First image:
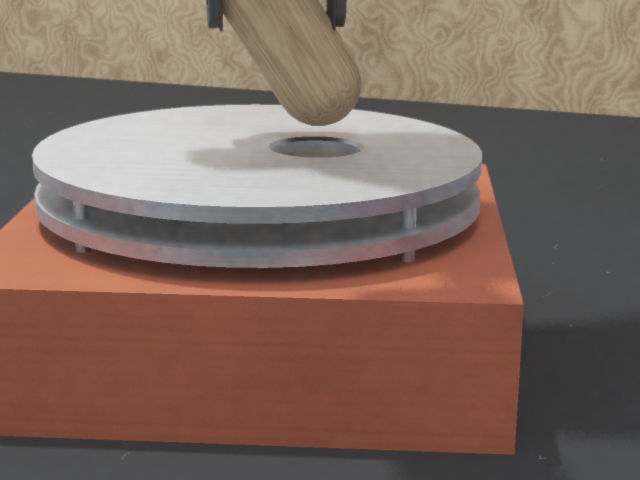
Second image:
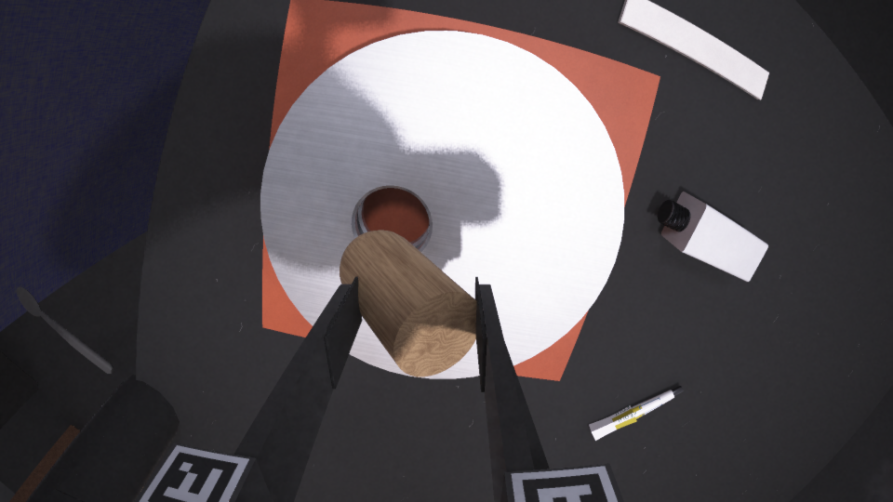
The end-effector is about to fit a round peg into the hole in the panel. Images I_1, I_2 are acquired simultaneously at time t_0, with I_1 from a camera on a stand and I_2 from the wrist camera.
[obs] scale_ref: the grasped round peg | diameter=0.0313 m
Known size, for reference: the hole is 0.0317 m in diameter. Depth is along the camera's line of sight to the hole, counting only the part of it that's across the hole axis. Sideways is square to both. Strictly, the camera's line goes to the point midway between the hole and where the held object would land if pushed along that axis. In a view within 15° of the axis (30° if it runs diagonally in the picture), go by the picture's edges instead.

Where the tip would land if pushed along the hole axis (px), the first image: (340, 140)
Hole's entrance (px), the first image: (316, 146)
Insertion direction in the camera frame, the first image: [-0.01, 0.96, 0.29]
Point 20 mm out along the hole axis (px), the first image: (316, 91)
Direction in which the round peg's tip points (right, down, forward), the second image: [-0.52, -0.41, 0.75]
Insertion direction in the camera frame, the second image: [0.01, -0.38, 0.93]
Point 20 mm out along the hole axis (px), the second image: (384, 242)

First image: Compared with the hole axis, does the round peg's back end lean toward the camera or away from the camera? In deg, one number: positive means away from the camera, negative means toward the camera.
+1.5
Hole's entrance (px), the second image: (391, 225)
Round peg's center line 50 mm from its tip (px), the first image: (267, 1)
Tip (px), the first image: (340, 118)
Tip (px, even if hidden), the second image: (365, 254)

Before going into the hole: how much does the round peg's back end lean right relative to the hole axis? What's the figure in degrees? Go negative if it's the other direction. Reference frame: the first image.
-32.6

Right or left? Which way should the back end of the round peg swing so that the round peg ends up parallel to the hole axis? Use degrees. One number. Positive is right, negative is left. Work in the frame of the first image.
+32.6
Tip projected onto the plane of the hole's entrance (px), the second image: (368, 246)

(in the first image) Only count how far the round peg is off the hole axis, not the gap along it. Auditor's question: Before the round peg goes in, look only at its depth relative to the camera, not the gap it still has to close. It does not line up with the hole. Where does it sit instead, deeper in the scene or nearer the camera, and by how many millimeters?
Deeper in the scene, 11 mm

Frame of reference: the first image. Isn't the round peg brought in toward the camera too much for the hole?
No
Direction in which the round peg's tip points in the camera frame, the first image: [0.53, 0.82, 0.22]
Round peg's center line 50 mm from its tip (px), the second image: (423, 319)
